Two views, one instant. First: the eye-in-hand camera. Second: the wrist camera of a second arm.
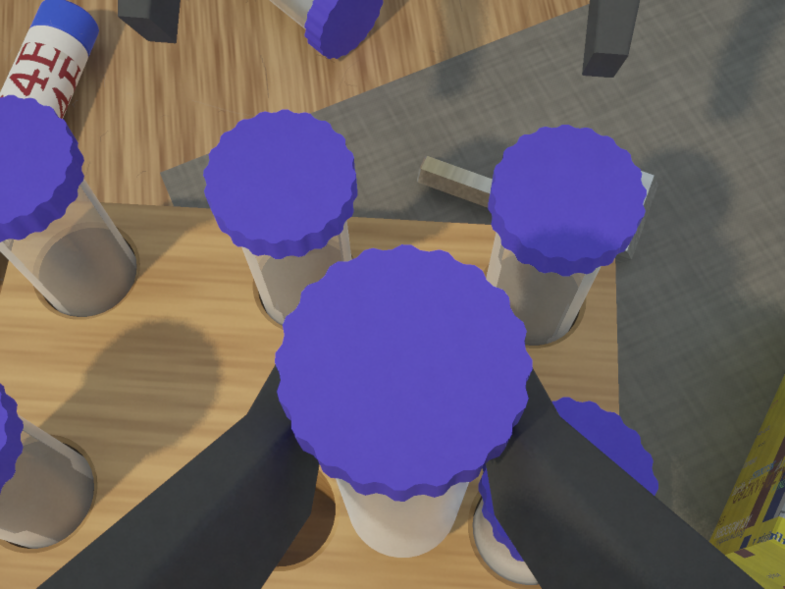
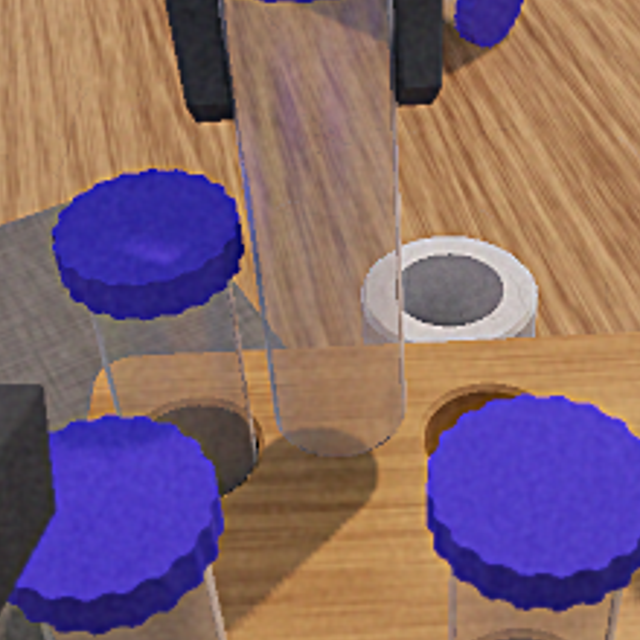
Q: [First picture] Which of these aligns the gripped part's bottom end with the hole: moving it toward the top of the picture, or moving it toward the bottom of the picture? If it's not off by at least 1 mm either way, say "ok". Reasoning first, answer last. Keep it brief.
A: Tip at (402, 501), hole at (280, 509)
Gap along the axis ≈ 10.0 mm
Pushed straight in, it lands at (402, 509)
Its miss has a component of 0.3 px toward the top of the picture
Scale that way ≈ 4.7 px/mm
Offset = 0.3 / 4.7 = 0.1 mm
Final answer: ok
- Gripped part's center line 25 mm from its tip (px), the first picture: (402, 478)
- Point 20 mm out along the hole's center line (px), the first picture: (267, 493)
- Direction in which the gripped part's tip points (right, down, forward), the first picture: [0.01, 0.37, 0.93]
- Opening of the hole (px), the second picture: (489, 434)
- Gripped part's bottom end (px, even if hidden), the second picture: (340, 411)
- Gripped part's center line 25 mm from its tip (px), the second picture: (331, 303)
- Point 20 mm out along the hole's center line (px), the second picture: (492, 354)
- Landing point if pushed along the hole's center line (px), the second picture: (343, 449)
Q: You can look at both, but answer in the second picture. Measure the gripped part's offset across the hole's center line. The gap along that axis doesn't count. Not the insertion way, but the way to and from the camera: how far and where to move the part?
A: 2.9 mm farther from the camera
